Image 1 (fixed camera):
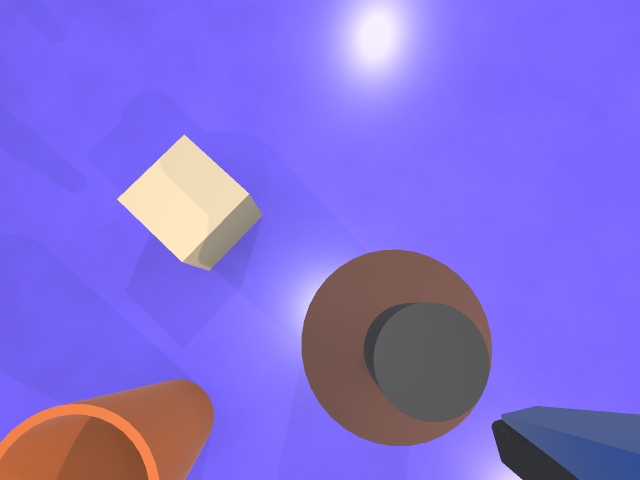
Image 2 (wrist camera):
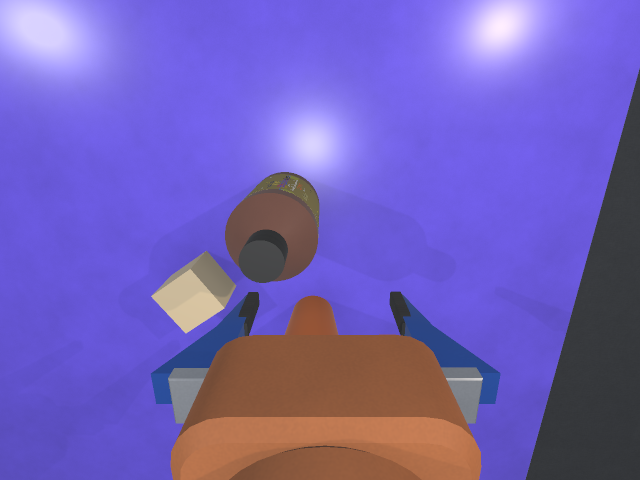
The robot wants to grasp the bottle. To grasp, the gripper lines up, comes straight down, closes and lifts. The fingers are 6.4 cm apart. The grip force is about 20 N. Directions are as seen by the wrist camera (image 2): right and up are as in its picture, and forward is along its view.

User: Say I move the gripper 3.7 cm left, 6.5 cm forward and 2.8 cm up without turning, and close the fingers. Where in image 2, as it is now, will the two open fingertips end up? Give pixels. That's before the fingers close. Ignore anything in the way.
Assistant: [221, 240] and [316, 240]

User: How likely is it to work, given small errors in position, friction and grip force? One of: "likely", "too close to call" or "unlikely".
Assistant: likely

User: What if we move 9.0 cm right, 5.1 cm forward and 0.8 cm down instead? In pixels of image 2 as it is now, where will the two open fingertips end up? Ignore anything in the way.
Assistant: [415, 298] and [517, 297]

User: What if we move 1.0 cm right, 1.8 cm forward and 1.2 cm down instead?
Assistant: [283, 315] and [402, 315]

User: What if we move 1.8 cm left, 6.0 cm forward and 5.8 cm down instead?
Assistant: [246, 372] and [343, 372]

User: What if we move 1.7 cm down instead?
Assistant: [259, 333] and [389, 333]
